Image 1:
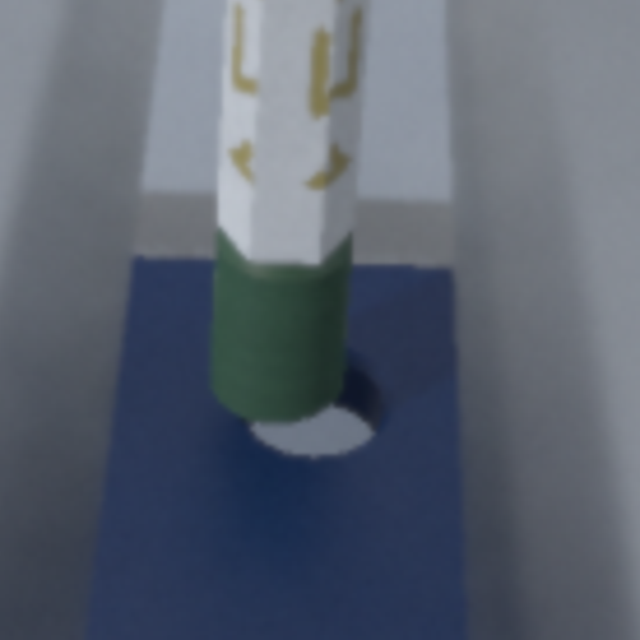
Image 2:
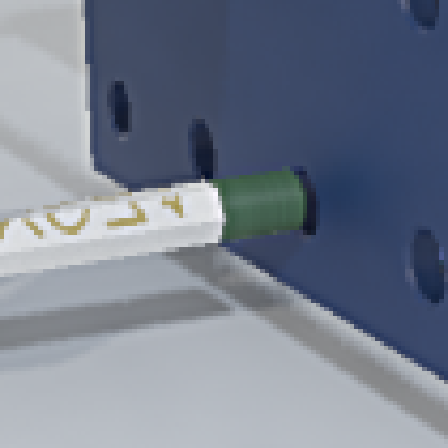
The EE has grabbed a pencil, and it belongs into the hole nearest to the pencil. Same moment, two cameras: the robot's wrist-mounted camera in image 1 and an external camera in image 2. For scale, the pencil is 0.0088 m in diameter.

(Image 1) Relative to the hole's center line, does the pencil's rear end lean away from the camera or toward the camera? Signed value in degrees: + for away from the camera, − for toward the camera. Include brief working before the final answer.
Leading end at (276, 389)
20 mm back along its center line: (291, 132)
If it were straight, that would be at (286, 134)
The difference has a component of 2.5 px away from the camera
At about 9.61 px/mm, that's 2.5 / 9.61 = 0.3 mm
Its rear end leans asin(0.3 / 20) = 1° that way, so its leading end points toward the camera
Answer: 1
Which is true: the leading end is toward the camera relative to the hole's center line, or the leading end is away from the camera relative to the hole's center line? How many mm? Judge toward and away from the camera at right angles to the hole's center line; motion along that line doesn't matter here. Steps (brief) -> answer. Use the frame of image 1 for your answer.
Image 1: leading end at (276, 389), hole at (314, 396)
Image 2: leading end at (296, 198), hole at (301, 203)
Let g be the gap along the axis, d the offset away from image 1's camera, and s the offset to the right in image 1
s ≈ -2.5 mm
In image 1 it looks 0.4 mm out along the axis: 0.75 g + 0.66 d + 0.01 s = 0.4
In image 2 it looks -0.7 mm across the axis (down is positive): 0.96 d - 0.29 s = -0.7
Solving: g = 1.9 mm, d = -1.5 mm
Answer: toward, 1.5 mm
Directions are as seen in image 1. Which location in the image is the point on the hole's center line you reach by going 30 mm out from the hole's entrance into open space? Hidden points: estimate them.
(333, 11)
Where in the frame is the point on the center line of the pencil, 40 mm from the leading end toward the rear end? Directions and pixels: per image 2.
(28, 239)
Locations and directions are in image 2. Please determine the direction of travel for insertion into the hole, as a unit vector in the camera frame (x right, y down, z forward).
[0.94, -0.10, 0.31]
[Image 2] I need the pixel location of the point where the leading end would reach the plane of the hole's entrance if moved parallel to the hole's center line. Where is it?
(308, 197)
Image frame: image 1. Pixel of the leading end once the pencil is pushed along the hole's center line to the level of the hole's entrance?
(275, 411)
